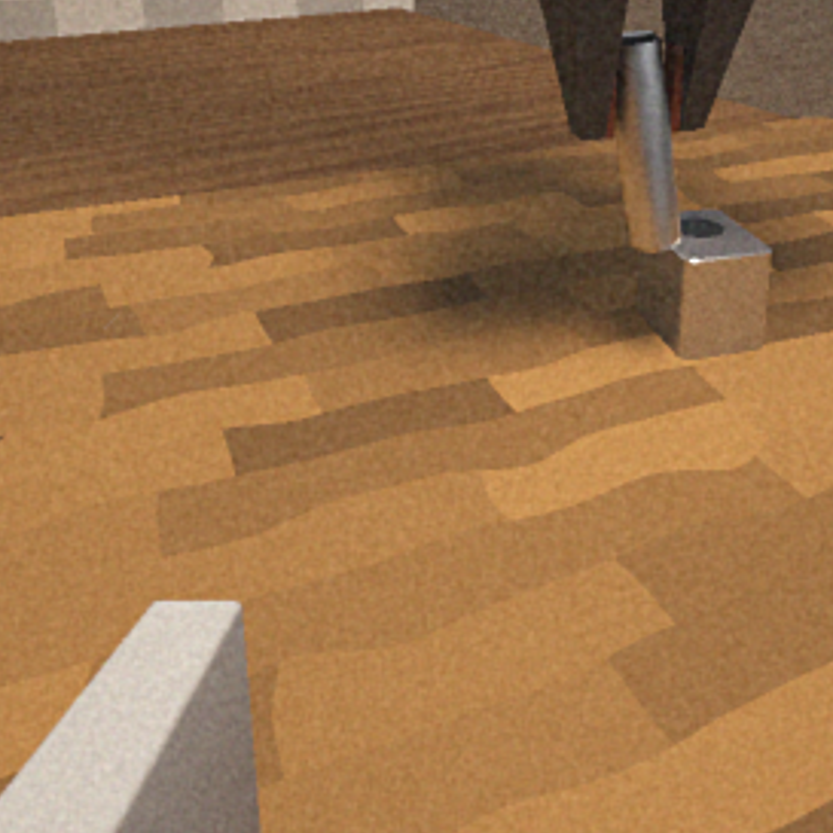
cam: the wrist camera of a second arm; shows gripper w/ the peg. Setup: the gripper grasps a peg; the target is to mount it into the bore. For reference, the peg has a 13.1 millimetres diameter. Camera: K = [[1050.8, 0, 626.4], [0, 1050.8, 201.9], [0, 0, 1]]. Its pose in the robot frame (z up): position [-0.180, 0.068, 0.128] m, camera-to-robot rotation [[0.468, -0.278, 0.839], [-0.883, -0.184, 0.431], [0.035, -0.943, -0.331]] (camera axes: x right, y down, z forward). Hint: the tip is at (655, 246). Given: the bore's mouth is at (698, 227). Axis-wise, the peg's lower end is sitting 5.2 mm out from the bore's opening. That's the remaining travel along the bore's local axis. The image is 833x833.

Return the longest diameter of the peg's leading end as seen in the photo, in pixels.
39
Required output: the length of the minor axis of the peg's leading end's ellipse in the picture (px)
12
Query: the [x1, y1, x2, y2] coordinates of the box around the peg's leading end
[635, 239, 675, 252]
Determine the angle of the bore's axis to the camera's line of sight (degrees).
69
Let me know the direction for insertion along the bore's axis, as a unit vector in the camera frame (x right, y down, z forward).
[-0.03, 0.94, 0.33]
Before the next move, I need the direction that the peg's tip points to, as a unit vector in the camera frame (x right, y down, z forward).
[0.11, 0.96, 0.27]
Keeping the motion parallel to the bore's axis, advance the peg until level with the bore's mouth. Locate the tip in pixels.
(654, 266)
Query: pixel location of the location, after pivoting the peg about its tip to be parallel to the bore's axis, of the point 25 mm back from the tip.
(660, 146)
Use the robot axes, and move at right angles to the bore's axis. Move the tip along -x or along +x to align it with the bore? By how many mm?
30.0 mm +x
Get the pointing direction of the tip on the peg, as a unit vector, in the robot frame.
[0.01, -0.16, -0.99]
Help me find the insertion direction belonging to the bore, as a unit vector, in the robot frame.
[0.00, 0.00, -1.00]
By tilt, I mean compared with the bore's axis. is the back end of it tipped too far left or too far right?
left
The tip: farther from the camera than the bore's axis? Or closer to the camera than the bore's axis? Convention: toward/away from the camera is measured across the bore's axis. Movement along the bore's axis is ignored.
closer
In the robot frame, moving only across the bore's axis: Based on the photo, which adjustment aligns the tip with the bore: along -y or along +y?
+y
